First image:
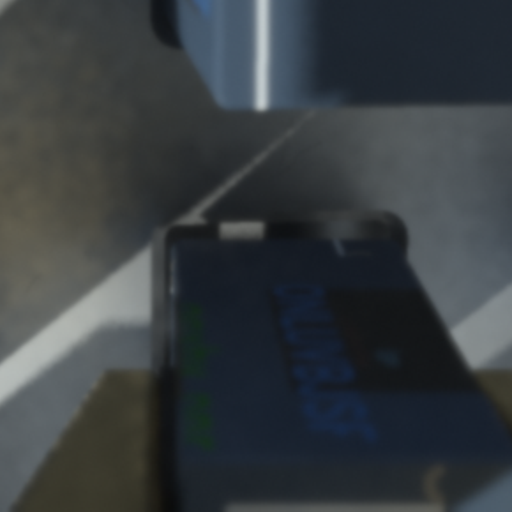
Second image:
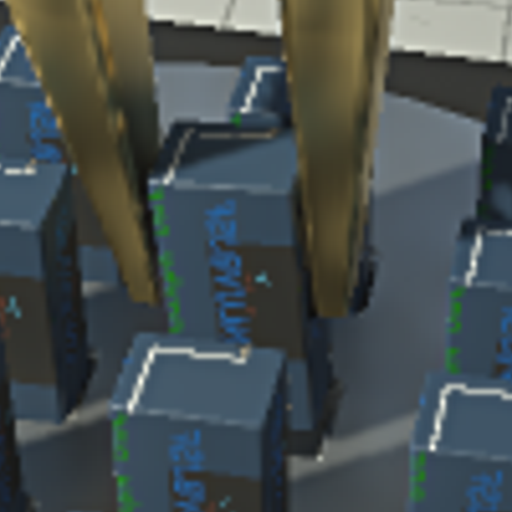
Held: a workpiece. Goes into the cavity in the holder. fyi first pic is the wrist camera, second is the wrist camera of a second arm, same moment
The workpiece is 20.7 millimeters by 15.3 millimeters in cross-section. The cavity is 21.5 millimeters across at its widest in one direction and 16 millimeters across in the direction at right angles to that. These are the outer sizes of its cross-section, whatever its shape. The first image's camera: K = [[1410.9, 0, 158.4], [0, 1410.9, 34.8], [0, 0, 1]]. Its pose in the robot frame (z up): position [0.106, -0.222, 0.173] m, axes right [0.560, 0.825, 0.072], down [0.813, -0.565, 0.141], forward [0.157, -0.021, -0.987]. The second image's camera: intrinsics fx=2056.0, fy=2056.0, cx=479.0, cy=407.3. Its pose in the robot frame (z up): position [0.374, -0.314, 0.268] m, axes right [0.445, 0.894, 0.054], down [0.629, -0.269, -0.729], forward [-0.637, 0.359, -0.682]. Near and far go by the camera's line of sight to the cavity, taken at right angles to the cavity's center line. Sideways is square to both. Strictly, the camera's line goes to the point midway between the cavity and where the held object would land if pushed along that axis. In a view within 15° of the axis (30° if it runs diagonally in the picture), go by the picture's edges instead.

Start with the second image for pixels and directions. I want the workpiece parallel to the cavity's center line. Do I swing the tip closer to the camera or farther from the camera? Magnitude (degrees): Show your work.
Tip at (260, 393)
30 mm back along its center line: (241, 240)
If it were straight, that would be at (256, 242)
The difference has a component of 2.0 px farther from the camera
At about 4.3 px/mm, that's 2.0 / 4.3 = 0.5 mm
Its back end leans asin(0.5 / 30) = 1° that way, so its tip points closer to the camera
Answer: Farther, 1°

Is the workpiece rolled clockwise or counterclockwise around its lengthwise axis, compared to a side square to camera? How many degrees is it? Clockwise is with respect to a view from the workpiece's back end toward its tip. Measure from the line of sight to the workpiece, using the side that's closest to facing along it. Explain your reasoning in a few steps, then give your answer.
Across its tip, its midline runs from (195, 388) to (325, 398)
Square to the camera, that would run from (193, 401) to (326, 385)
So it's rolled about 17° clockwise
Answer: Clockwise, 17°

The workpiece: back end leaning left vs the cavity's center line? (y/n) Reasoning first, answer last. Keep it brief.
Tip at (260, 393)
30 mm back along its center line: (241, 240)
If it were straight, that would be at (256, 242)
The difference has a component of 14.6 px left
At about 6.92 px/mm, that's 14.6 / 6.92 = 2.1 mm
Its back end leans asin(2.1 / 30) = 4° that way, so its tip points right
Answer: Yes
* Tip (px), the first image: (285, 319)
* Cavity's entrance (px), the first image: (279, 309)
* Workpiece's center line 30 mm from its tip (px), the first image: (322, 464)
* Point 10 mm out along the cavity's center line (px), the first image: (297, 347)
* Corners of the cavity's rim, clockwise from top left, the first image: (165, 228), (394, 223), (390, 387), (165, 394)
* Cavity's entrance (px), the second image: (260, 408)
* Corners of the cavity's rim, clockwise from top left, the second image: (204, 365), (337, 383), (318, 453), (180, 434)
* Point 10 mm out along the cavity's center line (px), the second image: (258, 361)
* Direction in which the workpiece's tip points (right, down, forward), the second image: [0.02, 0.74, 0.68]
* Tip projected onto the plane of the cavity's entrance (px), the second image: (260, 408)
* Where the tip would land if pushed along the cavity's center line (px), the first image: (279, 307)
